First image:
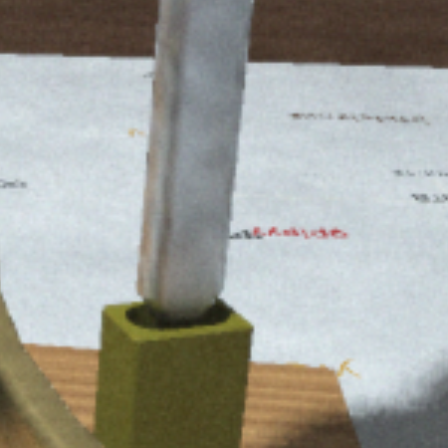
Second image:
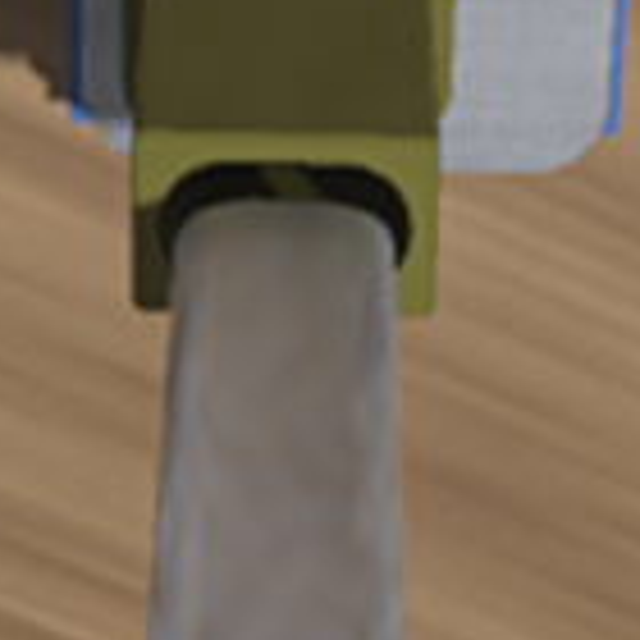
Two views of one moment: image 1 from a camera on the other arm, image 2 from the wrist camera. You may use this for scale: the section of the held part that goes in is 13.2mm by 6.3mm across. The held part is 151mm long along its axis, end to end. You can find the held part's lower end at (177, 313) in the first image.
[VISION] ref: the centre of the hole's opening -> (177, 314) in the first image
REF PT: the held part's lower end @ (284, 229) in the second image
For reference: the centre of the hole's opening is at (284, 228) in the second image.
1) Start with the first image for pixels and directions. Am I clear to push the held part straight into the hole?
Yes. It's lined up and straight, so guide it straight in.
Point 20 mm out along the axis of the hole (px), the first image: (189, 184)
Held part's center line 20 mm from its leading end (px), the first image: (189, 183)
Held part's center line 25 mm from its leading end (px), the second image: (281, 406)
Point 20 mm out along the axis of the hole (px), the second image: (282, 367)
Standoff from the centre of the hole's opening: 0.1 mm
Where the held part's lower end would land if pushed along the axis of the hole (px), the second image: (284, 228)
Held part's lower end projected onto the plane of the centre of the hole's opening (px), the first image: (177, 314)
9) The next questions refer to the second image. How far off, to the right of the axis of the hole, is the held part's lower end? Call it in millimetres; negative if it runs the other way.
0.0
